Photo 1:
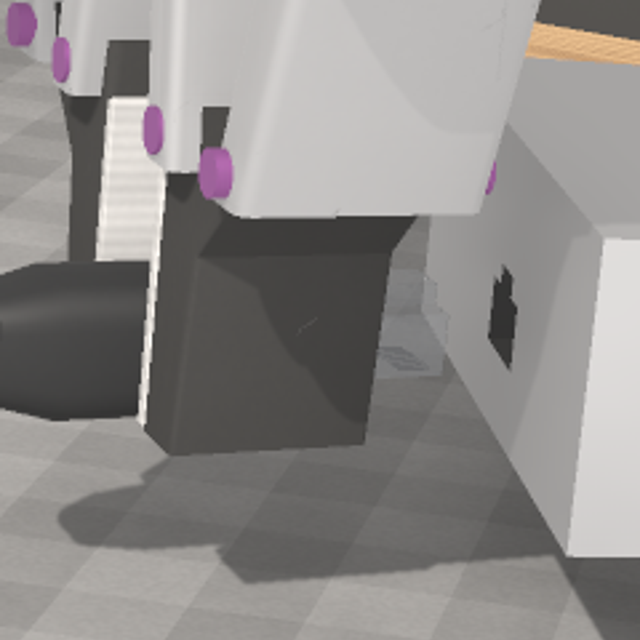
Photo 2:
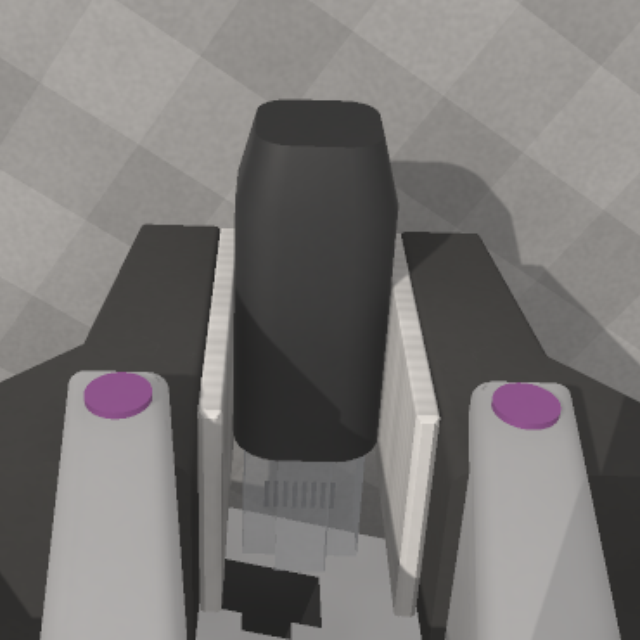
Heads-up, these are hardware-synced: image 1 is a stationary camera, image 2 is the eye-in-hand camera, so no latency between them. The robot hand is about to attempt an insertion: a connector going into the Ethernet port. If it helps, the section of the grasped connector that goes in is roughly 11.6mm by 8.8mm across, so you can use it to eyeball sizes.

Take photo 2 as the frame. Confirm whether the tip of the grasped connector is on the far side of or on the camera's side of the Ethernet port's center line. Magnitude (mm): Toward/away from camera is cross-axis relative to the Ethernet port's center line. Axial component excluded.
Far side, 1.5 mm

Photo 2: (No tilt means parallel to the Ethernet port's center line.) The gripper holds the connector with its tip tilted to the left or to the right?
The tip is tilted to the right.

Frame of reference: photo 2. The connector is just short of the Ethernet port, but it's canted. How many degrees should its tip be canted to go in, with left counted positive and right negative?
+13.5°

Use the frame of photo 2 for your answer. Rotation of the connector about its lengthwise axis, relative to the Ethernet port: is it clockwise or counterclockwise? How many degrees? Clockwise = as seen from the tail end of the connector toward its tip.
Clockwise, 0.7°
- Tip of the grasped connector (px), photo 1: [423, 327]
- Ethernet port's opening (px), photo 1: [502, 323]
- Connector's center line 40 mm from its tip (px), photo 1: [43, 341]
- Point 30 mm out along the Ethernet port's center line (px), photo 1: [209, 310]
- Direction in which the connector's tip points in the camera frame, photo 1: [0.85, -0.02, 0.53]
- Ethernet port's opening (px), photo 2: [266, 591]
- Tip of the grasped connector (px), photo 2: [298, 533]
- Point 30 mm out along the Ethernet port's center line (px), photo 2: [351, 369]
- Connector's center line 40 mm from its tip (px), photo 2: [316, 185]
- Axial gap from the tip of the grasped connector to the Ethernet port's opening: 7.9 mm
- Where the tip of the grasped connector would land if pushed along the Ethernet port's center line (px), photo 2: [278, 585]
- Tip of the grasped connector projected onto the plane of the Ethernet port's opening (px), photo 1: [498, 330]

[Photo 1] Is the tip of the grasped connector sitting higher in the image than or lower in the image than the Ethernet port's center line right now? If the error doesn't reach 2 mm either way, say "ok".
ok

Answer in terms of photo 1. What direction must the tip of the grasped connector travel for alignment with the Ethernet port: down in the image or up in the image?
Up

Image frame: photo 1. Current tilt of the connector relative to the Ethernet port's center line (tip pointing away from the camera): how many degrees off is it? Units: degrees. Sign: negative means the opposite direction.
13.4

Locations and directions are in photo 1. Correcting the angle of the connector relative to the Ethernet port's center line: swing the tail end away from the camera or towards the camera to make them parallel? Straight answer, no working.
Away

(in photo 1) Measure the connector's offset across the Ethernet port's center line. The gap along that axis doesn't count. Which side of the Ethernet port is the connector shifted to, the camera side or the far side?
The far side, 1.6 mm.

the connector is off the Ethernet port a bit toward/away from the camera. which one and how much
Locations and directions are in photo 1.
away, 1.6 mm
